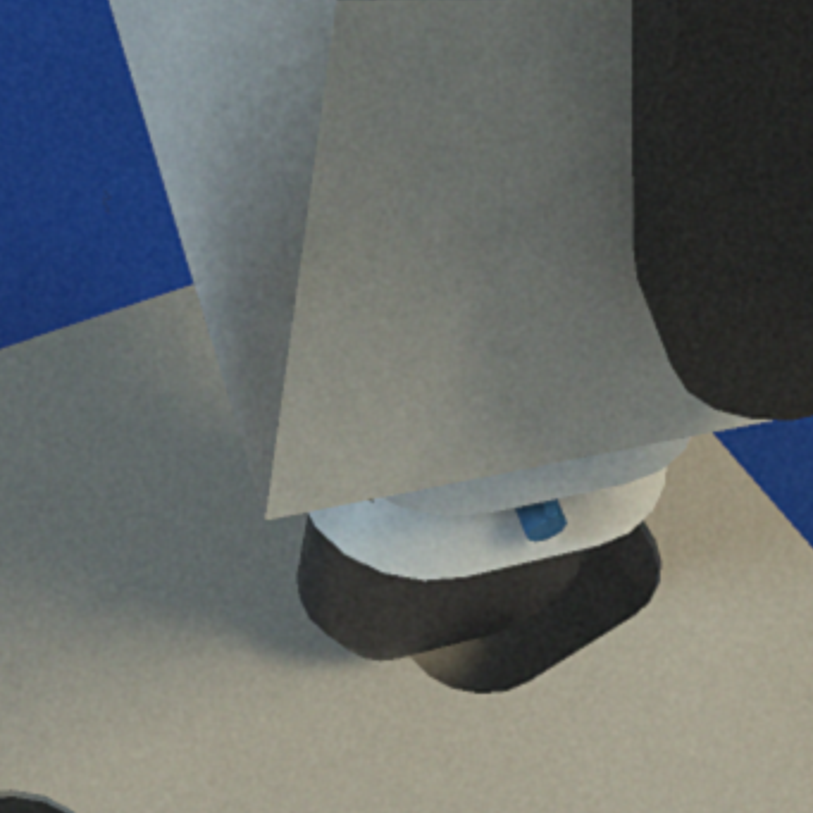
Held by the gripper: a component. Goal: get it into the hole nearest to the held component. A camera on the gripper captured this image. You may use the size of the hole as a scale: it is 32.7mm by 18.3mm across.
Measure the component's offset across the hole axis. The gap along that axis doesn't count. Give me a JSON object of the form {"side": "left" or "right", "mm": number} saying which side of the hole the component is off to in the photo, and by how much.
{"side": "left", "mm": 9.5}
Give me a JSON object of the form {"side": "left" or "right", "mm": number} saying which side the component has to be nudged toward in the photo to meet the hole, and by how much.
{"side": "right", "mm": 9.5}
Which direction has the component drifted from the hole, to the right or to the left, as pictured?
It has drifted to the left.
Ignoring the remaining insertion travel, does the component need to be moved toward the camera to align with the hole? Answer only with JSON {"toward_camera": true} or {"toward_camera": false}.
{"toward_camera": false}
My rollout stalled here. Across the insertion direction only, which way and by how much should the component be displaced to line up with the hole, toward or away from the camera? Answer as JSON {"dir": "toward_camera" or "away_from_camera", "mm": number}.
{"dir": "away_from_camera", "mm": 7.2}
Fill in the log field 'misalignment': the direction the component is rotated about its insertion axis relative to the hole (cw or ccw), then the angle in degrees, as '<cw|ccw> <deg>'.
cw 16
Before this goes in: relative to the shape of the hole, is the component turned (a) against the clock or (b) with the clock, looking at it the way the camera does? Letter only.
b
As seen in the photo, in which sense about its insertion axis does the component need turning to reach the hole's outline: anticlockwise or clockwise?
anticlockwise
